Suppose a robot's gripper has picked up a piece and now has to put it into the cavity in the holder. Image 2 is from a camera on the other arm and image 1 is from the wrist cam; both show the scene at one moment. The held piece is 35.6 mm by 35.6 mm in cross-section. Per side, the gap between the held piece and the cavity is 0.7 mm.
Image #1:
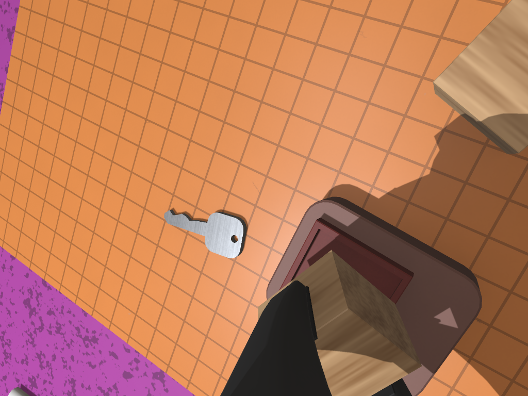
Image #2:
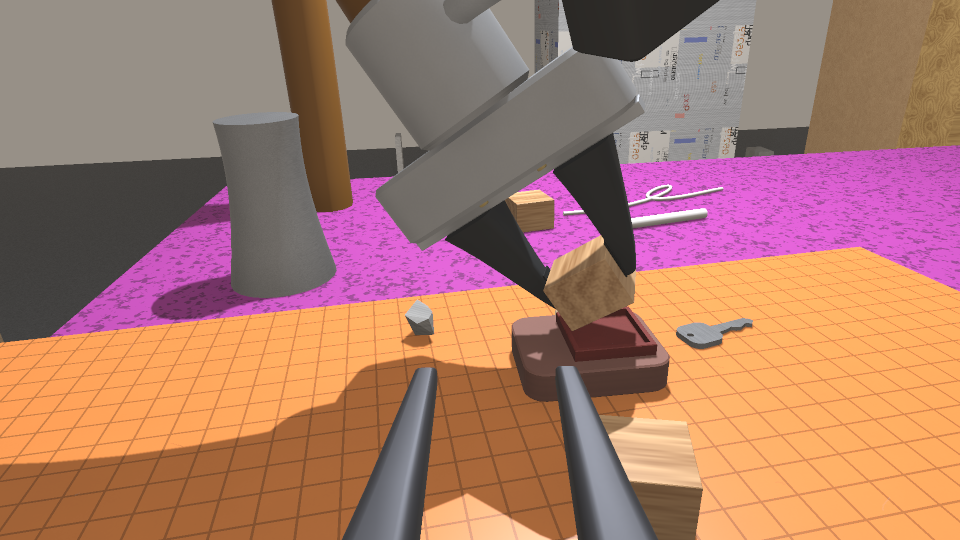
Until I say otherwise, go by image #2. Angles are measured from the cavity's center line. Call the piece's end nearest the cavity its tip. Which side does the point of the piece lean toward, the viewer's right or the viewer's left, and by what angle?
The viewer's right, 34°

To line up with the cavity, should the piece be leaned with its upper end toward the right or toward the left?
Its upper end should be leaned toward the right.

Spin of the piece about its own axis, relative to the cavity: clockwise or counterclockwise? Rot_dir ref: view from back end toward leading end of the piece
Clockwise

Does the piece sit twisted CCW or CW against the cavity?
It sits twisted 22° CW.
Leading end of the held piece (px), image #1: (326, 304)
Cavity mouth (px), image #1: (337, 290)
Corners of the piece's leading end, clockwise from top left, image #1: (258, 306), (331, 249), (394, 303), (322, 351)
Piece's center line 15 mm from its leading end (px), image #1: (333, 337)
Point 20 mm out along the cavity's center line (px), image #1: (323, 308)
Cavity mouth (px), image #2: (603, 327)
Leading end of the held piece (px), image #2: (605, 300)
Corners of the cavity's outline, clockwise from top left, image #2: (561, 313), (625, 308), (650, 341), (579, 348)
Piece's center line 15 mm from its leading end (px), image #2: (589, 277)
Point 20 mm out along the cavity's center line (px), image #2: (605, 293)
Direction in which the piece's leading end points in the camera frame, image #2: [0.58, 0.79, 0.22]
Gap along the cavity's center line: 16.1 mm
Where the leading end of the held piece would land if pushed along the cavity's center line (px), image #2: (603, 327)
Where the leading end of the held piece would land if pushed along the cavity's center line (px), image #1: (337, 290)

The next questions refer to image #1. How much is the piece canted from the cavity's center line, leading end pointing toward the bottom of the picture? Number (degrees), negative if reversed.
-23
